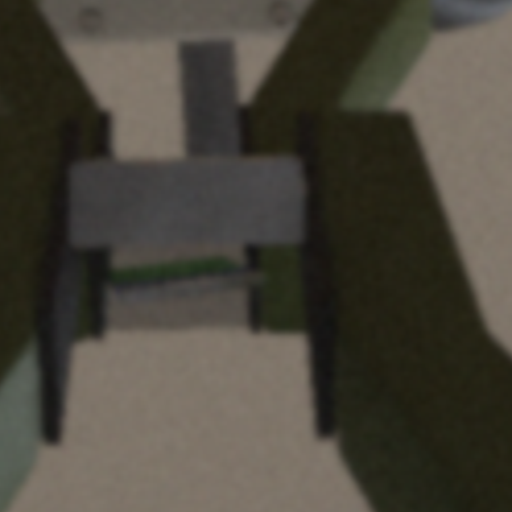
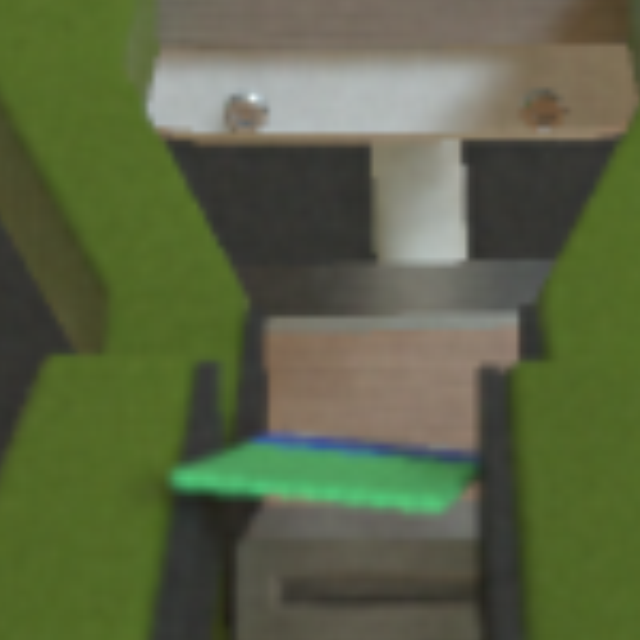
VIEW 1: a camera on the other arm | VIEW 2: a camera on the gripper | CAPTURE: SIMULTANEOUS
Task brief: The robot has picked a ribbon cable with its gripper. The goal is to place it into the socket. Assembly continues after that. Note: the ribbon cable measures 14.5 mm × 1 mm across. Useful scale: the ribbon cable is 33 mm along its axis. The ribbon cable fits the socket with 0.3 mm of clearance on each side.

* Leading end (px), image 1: [193, 289]
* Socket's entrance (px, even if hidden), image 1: [192, 192]
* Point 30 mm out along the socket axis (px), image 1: [197, 184]
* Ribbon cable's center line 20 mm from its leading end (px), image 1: [175, 273]
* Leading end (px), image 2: [387, 447]
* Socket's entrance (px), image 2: [390, 592]
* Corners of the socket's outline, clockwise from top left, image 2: [276, 580], [504, 578], [505, 604], [276, 605]
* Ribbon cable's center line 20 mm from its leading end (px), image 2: [343, 472]
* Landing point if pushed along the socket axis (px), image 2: [388, 446]
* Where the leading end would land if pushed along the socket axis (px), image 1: [192, 290]
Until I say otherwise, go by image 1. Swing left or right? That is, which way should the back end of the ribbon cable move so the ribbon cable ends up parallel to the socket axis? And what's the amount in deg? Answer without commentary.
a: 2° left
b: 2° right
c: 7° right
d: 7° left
c
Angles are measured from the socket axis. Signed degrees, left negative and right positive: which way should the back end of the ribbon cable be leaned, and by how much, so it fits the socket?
+7°
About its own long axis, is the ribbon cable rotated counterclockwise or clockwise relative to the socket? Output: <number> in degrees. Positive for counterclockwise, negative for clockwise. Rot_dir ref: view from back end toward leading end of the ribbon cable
-5
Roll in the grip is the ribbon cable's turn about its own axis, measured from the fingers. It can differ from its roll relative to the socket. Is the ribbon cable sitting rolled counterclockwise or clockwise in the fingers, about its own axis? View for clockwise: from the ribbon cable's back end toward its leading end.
Clockwise
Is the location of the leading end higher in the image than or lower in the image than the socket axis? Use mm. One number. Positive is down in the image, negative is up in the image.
9
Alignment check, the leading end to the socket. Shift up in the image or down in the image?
Up
